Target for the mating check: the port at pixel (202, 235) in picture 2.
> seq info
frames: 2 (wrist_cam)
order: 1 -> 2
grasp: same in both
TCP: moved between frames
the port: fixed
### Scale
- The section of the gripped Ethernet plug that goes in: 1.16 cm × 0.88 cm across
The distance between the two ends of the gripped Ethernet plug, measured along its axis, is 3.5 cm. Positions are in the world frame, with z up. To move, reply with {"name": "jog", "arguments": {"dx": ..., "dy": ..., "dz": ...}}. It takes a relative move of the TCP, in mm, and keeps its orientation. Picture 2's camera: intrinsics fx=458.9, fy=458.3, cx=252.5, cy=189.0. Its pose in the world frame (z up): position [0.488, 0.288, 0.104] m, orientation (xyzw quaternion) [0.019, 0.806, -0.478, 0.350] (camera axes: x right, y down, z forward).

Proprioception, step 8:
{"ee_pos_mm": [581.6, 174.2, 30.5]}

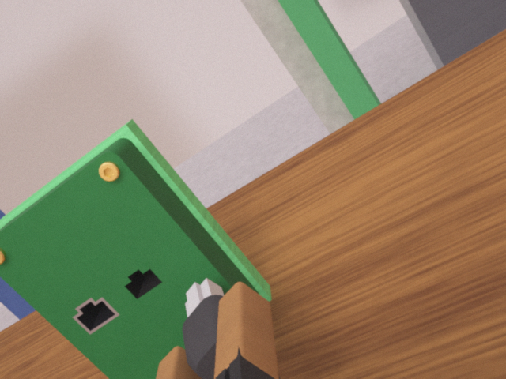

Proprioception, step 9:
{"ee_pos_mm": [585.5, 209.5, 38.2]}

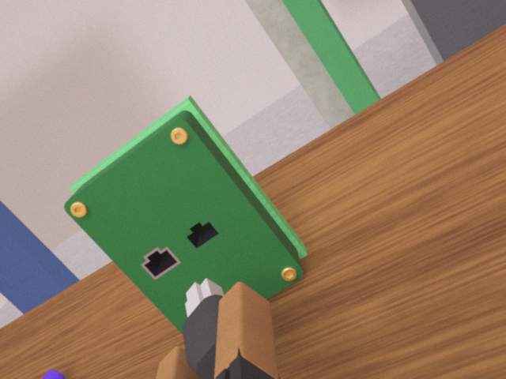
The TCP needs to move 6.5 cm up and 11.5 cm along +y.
{"name": "jog", "arguments": {"dx": 0.0, "dy": 115.0, "dz": 65.0}}
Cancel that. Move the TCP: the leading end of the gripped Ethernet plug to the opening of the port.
{"name": "jog", "arguments": {"dx": 16.0, "dy": -35.5, "dz": 4.7}}
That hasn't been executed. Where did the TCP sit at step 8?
[581.6, 174.2, 30.5]
